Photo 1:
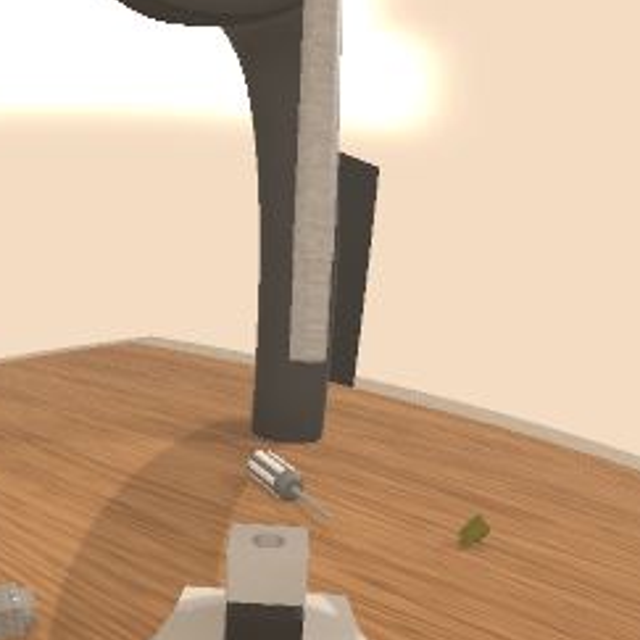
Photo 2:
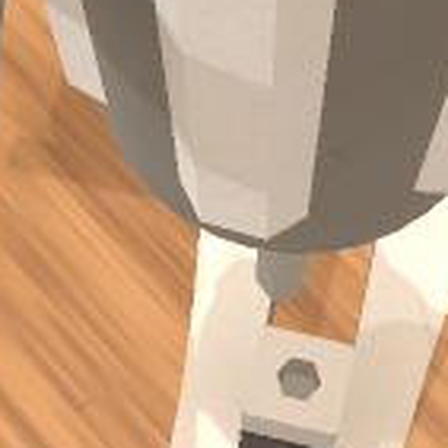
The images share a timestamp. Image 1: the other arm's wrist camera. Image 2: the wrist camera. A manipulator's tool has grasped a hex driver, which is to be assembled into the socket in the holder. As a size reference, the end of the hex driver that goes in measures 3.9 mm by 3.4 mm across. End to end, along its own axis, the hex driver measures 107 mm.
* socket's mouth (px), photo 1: (268, 540)
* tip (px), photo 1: (307, 360)
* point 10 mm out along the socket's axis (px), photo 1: (273, 455)
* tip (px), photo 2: (280, 278)
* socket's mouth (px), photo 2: (298, 378)
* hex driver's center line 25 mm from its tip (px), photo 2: (287, 195)
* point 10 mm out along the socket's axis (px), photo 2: (304, 344)
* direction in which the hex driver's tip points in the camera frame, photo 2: [-0.01, 0.41, 0.91]
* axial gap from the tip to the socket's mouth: 20.5 mm
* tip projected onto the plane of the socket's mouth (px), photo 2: (271, 356)
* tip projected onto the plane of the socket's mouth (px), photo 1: (294, 548)
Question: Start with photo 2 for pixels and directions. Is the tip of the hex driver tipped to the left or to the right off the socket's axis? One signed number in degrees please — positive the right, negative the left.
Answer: 0
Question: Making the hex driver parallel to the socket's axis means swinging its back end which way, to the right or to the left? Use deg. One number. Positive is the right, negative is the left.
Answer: 0
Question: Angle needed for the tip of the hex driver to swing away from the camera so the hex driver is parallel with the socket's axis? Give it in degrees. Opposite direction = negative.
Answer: -7
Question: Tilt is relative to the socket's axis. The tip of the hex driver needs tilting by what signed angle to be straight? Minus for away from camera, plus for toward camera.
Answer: +7°
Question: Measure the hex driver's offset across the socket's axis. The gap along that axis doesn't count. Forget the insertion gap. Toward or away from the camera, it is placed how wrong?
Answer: Too far away from the camera
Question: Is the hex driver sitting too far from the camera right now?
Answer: Yes
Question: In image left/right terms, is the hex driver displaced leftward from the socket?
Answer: Yes
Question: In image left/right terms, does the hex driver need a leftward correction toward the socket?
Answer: No
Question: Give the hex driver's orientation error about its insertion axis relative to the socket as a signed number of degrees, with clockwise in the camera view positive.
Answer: -19°
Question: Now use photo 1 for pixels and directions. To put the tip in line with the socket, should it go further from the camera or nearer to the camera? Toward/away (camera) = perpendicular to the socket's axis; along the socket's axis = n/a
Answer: further
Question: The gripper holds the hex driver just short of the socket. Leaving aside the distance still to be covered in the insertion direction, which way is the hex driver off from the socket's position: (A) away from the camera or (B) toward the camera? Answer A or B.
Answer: B
